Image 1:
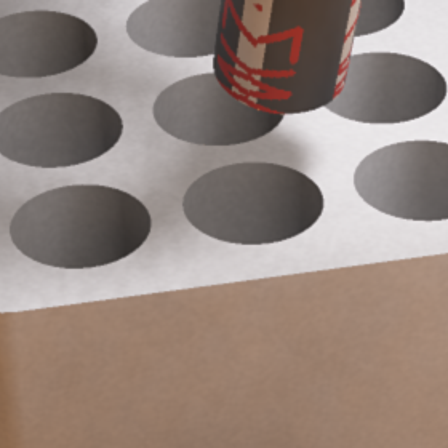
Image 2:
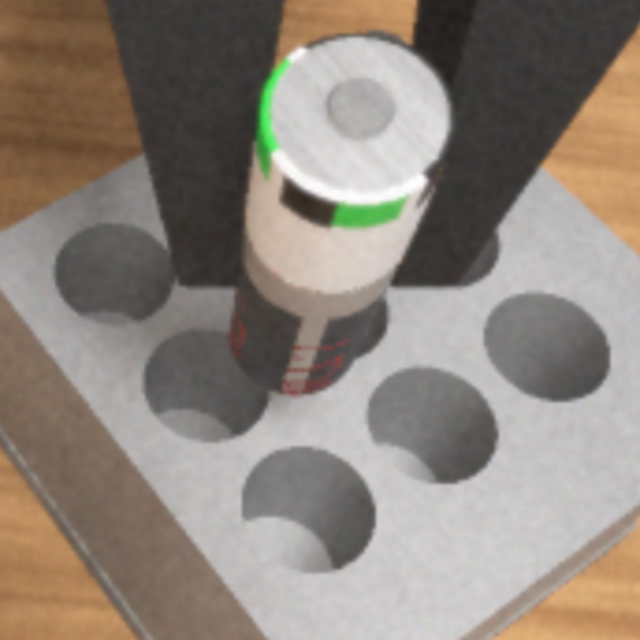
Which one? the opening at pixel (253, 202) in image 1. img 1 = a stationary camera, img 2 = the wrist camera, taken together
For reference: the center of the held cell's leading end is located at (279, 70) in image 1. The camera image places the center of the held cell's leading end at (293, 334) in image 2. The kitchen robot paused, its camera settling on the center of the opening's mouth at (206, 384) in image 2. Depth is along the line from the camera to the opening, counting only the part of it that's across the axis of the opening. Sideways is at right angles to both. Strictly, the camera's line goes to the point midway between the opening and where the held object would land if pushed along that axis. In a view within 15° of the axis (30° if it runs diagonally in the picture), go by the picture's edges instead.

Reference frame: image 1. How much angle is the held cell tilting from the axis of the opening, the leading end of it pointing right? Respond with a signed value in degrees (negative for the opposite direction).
-7.1
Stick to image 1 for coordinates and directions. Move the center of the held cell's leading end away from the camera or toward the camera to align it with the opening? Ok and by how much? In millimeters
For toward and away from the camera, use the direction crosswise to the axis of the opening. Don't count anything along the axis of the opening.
toward, 8 mm
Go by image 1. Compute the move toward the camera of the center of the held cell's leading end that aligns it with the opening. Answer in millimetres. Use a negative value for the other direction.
8
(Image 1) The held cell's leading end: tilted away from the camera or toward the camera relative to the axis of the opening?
away
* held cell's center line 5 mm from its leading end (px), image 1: (285, 34)
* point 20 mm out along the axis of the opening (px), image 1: (252, 41)
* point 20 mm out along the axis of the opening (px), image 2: (229, 298)
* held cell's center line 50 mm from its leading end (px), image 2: (358, 112)
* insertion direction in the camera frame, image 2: [0.00, 0.51, 0.86]
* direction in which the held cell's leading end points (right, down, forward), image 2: [0.10, 0.35, 0.93]
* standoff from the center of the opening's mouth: 12 mm
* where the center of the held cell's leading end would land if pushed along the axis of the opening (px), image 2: (276, 381)
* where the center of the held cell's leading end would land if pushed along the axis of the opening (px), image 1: (278, 160)
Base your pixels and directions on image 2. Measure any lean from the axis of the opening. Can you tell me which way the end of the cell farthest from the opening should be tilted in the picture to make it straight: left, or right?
Right
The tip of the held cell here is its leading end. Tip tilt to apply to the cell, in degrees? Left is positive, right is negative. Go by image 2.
+1.8°
